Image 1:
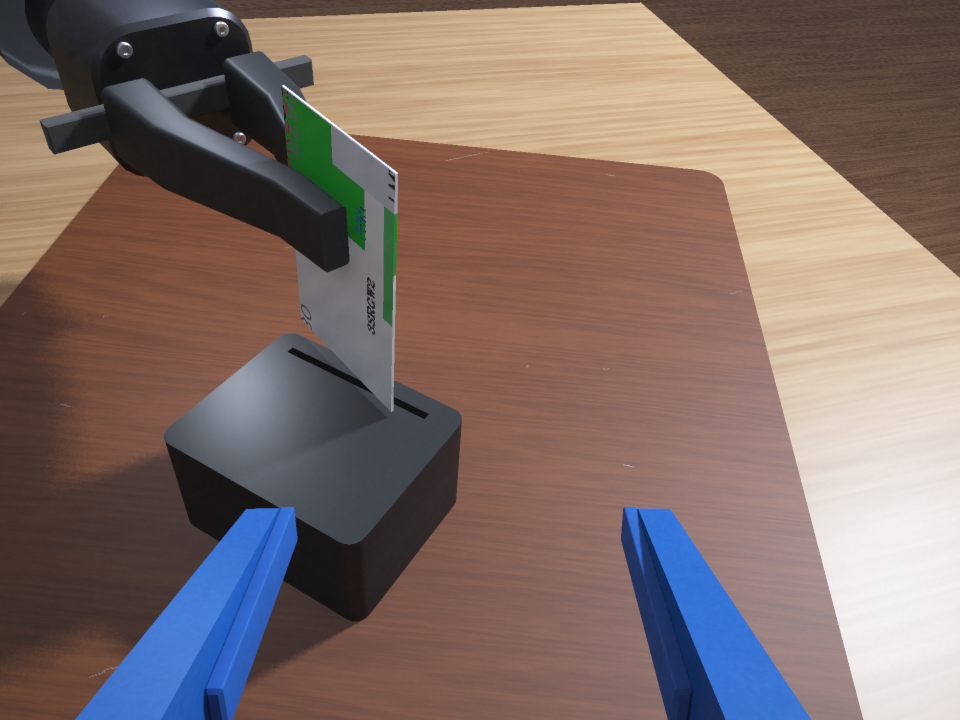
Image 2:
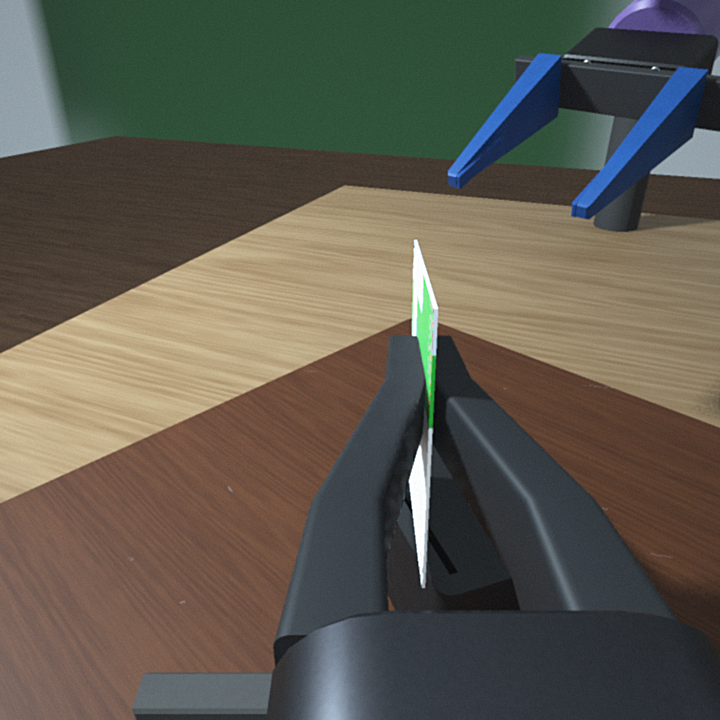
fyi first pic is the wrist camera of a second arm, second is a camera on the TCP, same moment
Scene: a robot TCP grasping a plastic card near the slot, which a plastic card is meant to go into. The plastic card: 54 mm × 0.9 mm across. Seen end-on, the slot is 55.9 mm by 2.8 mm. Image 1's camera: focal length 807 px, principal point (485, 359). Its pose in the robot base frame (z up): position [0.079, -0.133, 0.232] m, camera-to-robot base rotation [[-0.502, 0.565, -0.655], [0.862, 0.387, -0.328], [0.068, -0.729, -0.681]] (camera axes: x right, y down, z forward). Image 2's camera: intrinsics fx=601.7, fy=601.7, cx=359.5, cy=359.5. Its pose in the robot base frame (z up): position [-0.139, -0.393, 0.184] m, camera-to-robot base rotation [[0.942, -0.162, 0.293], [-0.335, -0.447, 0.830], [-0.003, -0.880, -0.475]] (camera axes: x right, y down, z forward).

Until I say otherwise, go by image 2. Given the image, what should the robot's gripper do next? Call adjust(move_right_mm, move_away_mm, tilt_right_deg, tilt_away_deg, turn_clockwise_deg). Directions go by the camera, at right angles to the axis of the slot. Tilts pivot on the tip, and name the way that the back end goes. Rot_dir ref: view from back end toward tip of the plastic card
adjust(-0.2, 7.6, 1, -1, -20)
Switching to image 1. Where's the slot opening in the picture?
(356, 381)
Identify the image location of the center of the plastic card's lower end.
(344, 362)
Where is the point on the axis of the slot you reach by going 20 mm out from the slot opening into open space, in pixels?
(353, 336)
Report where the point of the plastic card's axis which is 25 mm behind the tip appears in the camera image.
(342, 305)
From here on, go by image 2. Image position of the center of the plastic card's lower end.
(415, 522)
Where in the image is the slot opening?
(415, 512)
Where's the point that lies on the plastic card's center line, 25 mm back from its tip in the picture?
(417, 459)
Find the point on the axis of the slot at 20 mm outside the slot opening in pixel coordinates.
(418, 465)
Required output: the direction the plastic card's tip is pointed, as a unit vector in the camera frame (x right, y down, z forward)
[0.02, 0.89, 0.45]
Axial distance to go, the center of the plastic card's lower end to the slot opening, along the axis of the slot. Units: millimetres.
2 mm
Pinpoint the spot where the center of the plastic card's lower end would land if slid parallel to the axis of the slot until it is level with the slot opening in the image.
(415, 528)
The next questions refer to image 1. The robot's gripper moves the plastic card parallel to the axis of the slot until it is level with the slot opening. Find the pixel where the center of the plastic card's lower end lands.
(345, 368)
